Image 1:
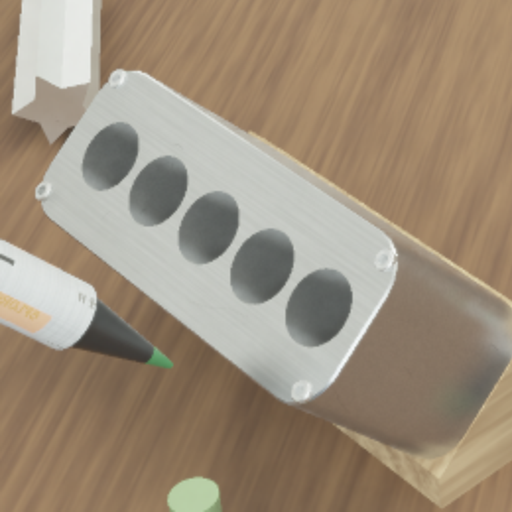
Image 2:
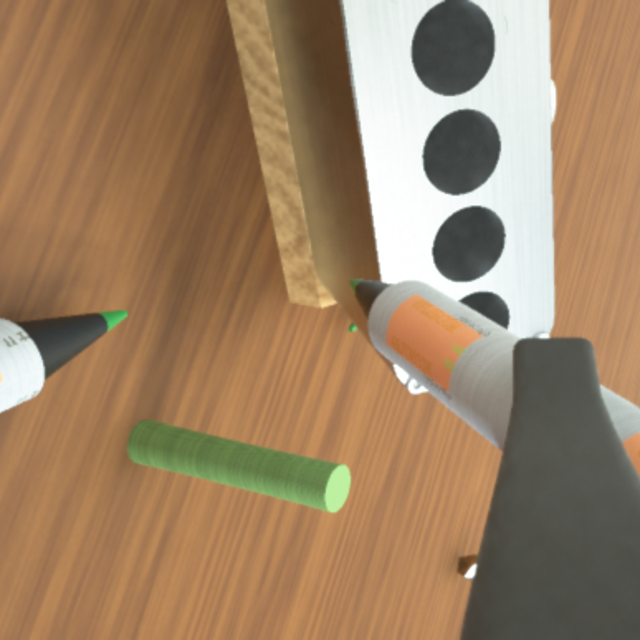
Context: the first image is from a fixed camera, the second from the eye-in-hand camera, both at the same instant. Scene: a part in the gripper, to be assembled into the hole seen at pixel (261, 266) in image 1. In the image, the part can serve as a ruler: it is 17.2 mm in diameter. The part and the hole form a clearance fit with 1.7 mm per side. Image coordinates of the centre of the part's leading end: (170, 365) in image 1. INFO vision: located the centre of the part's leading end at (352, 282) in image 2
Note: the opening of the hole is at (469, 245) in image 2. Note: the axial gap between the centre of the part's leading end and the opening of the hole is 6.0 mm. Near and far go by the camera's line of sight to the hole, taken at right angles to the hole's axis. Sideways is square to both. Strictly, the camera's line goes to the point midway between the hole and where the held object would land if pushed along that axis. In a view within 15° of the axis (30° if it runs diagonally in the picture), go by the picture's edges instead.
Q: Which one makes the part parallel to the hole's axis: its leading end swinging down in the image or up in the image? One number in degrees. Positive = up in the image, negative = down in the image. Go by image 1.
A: 3
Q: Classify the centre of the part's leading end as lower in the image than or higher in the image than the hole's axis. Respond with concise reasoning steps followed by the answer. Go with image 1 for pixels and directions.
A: Leading end at (170, 365), hole at (261, 266)
Gap along the axis ≈ 6.0 mm
Pushed straight in, it lands at (186, 371)
Its miss has a component of 127.5 px down in the image
Scale that way ≈ 3.99 px/mm
Offset = 127.5 / 3.99 = 32.0 mm
Final answer: Lower
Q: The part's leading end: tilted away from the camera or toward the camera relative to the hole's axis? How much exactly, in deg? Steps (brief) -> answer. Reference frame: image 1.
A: Leading end at (170, 365)
50 mm back along its center line: (14, 288)
If it were straight, that would be at (30, 308)
The difference has a component of 26.6 px away from the camera
At about 2.88 px/mm, that's 26.6 / 2.88 = 9.2 mm
Its back end leans asin(9.2 / 50) = 11° that way, so its leading end points toward the camera
Final answer: Toward, 11 degrees
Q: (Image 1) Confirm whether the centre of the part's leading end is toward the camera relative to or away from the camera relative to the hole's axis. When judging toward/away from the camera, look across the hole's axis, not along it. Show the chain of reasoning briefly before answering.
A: Image 1: leading end at (170, 365), hole at (261, 266)
Image 2: leading end at (352, 282), hole at (469, 245)
Let g be the gap along the axis, d the offset away from image 1's camera, and s the offset downward in image 1
s ≈ 32.0 mm
In image 1 it looks 8.7 mm out along the axis: 0.68 g + 0.73 d - 0.03 s = 8.7
In image 2 it looks -14.7 mm out along the axis: 0.58 g - 0.71 d - 0.4 s = -14.7
Solving: g = 6.0 mm, d = 7.6 mm
Final answer: Away
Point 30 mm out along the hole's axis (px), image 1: (186, 228)
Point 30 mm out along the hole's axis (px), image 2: (528, 296)
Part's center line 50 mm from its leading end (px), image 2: (443, 345)
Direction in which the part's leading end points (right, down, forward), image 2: [-0.48, -0.35, 0.81]
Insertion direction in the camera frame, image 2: [-0.48, -0.52, 0.71]
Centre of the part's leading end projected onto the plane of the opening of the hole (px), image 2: (343, 271)
